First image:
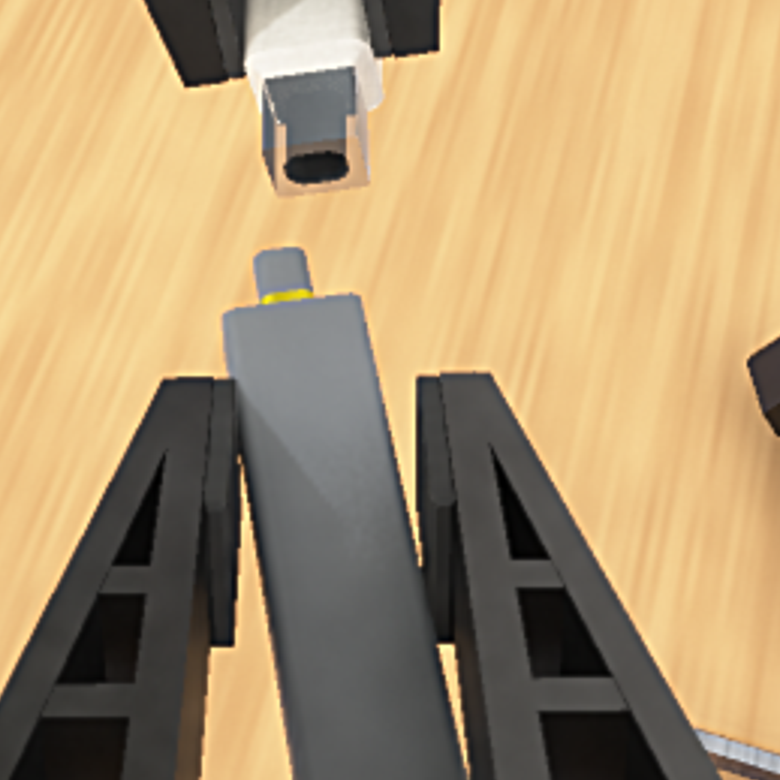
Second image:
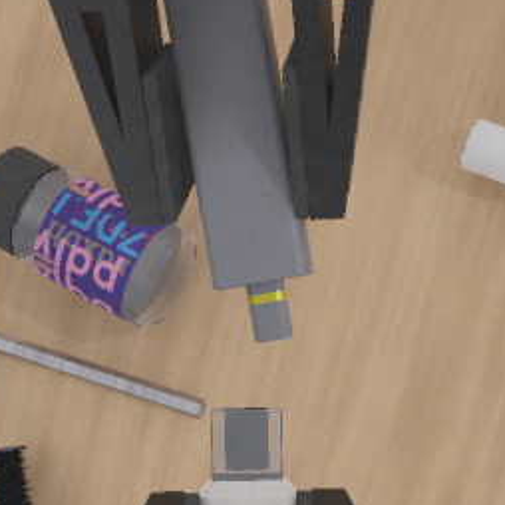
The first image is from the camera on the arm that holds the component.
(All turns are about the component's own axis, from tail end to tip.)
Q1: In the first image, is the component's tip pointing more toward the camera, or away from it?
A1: away

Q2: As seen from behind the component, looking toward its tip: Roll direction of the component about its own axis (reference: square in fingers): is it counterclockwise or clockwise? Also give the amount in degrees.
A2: 1 degree clockwise

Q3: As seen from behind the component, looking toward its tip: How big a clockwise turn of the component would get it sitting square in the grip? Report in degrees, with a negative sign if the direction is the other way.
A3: -1
